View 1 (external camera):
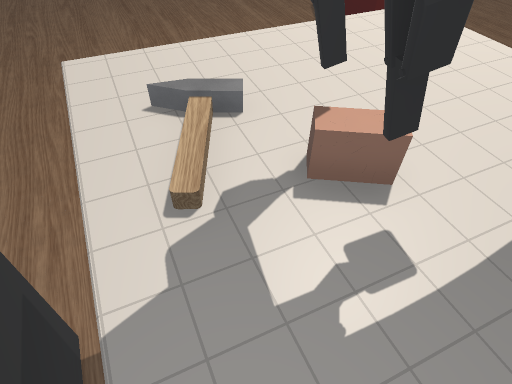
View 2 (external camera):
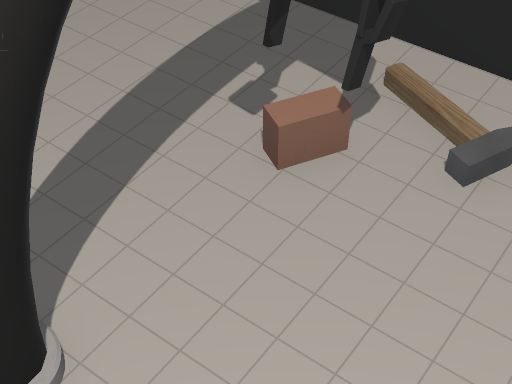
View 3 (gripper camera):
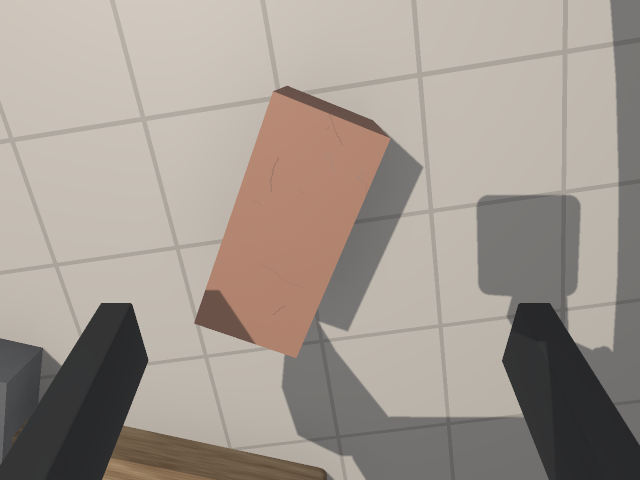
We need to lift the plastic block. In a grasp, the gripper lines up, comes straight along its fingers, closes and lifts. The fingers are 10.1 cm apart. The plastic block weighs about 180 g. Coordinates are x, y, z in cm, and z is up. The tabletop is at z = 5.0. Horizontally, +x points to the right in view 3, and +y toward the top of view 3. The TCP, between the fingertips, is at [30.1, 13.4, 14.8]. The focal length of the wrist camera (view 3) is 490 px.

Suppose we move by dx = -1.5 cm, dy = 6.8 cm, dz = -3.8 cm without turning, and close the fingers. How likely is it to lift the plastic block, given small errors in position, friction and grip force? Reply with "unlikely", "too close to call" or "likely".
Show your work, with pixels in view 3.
Open fingertips: [108, 70] and [442, 69]
Their height above the table: 6.0 cm
Way in: clear.
The fingers overlap it by 0.4 cm from their tips.
They meet a corner or a slope.
That's too steep for friction to hold.
Answer: unlikely
